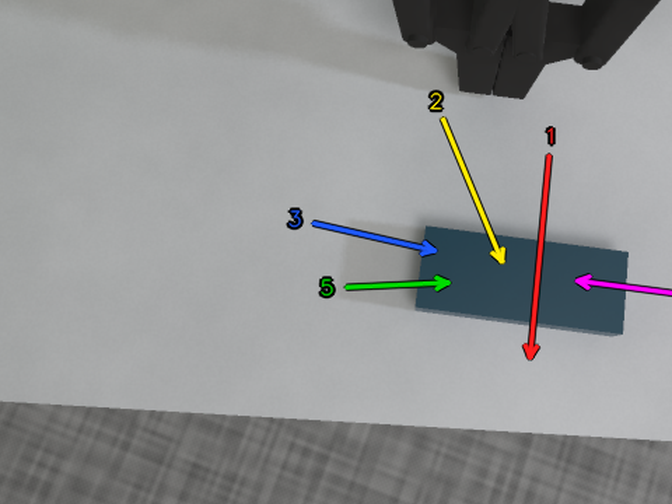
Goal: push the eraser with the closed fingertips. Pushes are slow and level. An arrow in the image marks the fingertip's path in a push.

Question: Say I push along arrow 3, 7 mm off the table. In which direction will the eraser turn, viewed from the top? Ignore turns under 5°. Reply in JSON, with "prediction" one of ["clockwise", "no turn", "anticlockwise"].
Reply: {"prediction": "no turn"}
